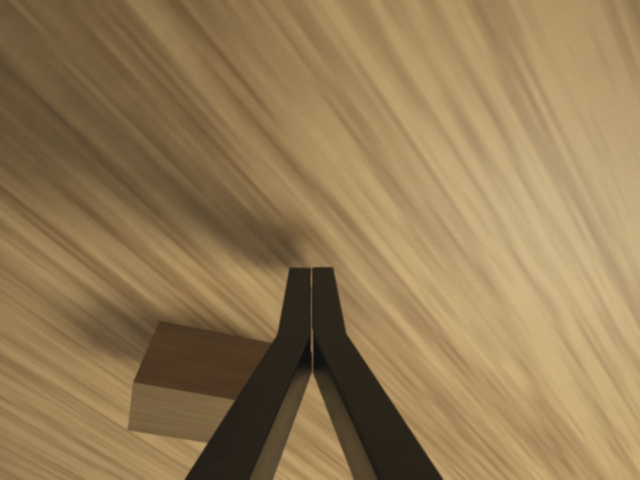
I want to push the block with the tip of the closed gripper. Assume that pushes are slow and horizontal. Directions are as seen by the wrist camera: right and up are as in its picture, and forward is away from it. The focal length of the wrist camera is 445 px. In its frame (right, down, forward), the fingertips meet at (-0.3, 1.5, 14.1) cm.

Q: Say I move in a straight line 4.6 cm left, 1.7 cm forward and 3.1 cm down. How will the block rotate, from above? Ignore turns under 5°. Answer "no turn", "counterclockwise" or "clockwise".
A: counterclockwise
